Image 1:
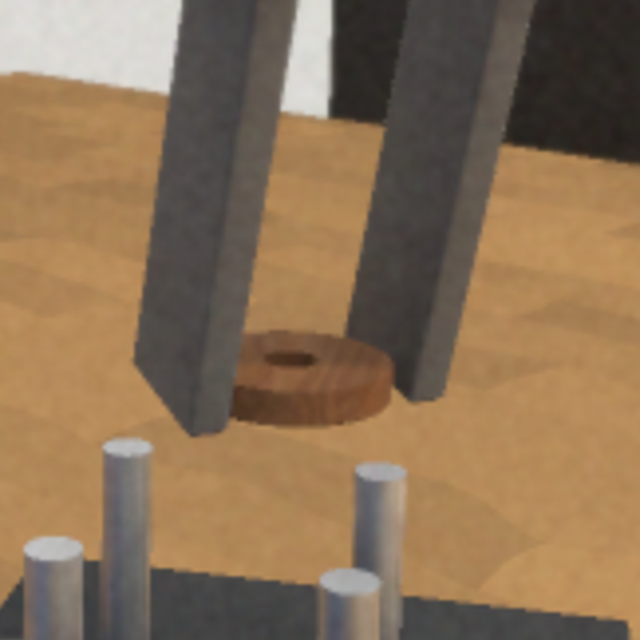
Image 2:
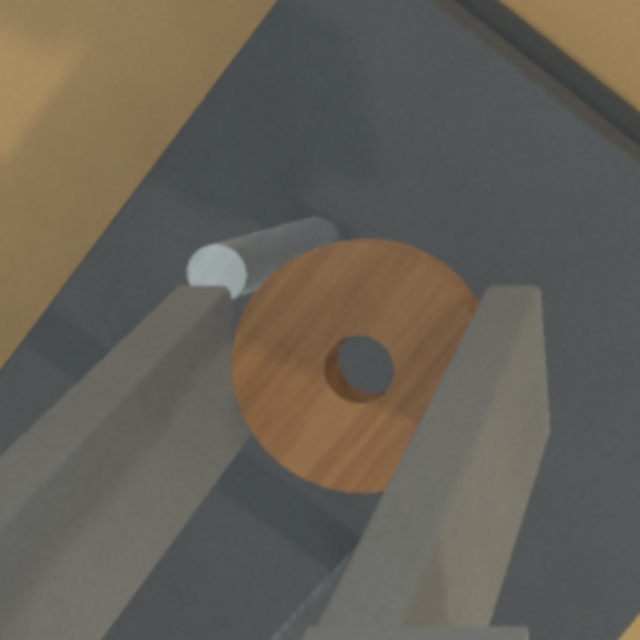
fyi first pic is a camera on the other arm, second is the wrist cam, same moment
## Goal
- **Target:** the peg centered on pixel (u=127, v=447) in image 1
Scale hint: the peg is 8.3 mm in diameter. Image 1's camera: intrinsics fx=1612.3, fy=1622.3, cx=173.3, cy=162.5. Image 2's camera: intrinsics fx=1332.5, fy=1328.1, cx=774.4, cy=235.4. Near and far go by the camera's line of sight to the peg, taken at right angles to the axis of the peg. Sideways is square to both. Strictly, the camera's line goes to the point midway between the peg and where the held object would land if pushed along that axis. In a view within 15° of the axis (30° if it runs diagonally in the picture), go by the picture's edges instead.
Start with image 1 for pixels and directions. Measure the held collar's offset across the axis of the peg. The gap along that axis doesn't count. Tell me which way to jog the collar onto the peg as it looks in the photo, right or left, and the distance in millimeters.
Left, 26.4 millimeters
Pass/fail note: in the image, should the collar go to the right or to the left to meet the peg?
To the left
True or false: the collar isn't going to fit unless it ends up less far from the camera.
True
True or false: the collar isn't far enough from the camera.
False
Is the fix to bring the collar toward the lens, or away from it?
Toward the lens, 1.8 mm.
